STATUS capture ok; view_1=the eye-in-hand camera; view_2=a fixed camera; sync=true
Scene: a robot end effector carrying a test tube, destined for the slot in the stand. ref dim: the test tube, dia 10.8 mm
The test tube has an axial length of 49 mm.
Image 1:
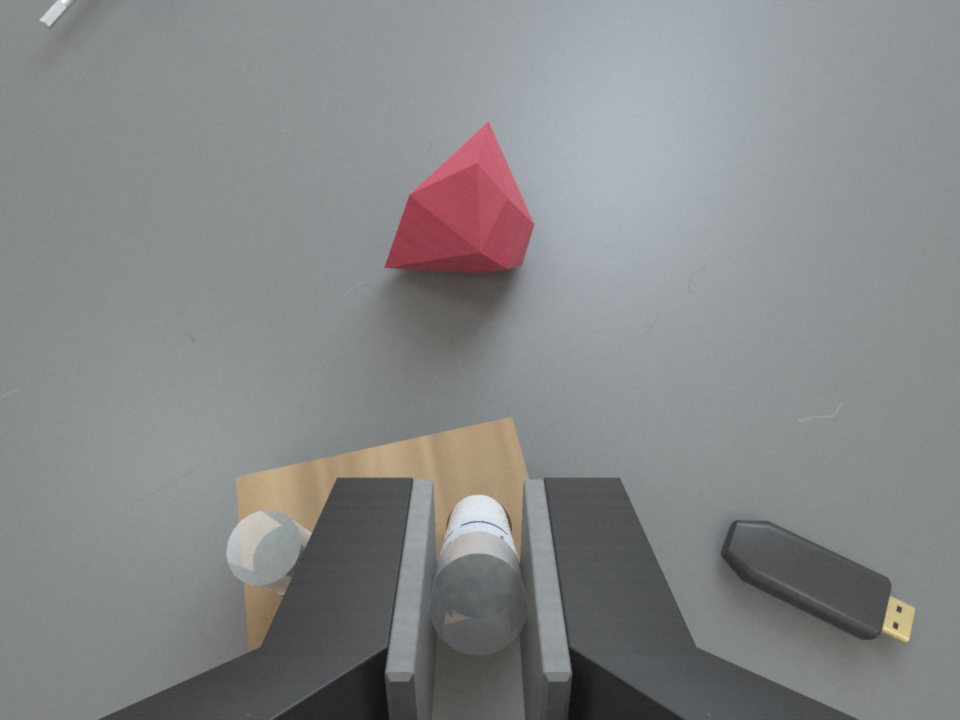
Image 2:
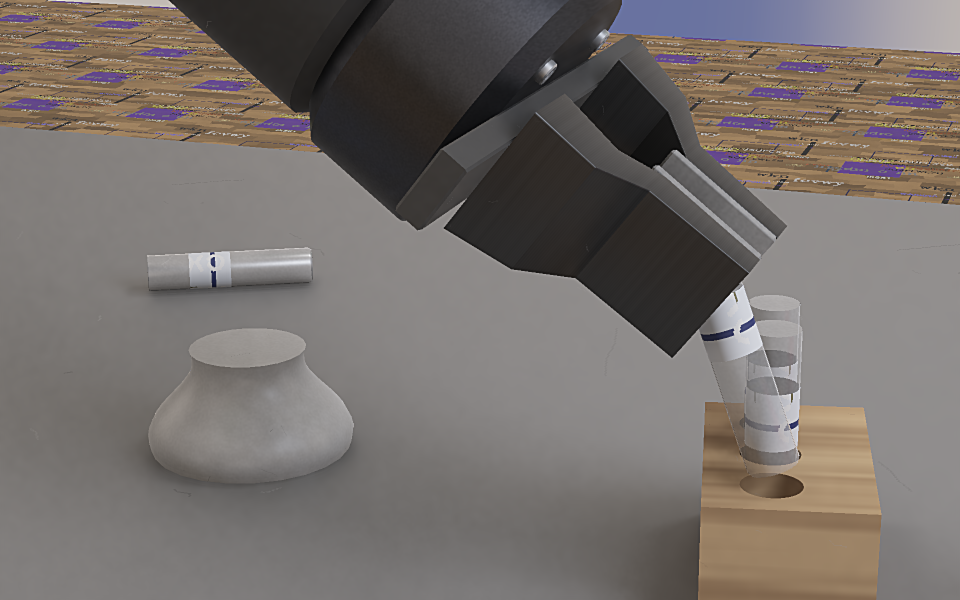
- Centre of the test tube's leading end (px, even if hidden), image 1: x=478, y=523
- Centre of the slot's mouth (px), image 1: x=479, y=529
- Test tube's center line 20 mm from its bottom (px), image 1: x=478, y=546
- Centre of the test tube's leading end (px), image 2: x=774, y=467
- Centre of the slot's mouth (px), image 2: x=771, y=485
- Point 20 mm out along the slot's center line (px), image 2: x=775, y=390
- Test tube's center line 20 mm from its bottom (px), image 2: x=743, y=374
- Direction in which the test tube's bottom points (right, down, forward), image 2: [0.33, 0.93, 0.17]
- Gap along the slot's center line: 0.38 cm
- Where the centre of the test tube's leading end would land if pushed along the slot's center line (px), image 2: x=773, y=485
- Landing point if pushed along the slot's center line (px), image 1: x=478, y=527
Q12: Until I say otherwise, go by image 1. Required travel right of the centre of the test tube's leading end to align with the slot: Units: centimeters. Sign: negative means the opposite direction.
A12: 0.02
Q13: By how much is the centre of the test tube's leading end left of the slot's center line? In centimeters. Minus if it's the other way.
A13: 0.02
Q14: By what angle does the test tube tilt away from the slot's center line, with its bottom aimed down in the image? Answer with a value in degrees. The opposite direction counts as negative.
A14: -20
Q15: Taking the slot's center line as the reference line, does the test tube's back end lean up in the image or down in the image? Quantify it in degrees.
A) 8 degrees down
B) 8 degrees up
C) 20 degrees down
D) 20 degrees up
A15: C
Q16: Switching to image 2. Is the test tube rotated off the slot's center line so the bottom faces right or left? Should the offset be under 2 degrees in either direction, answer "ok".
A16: Right
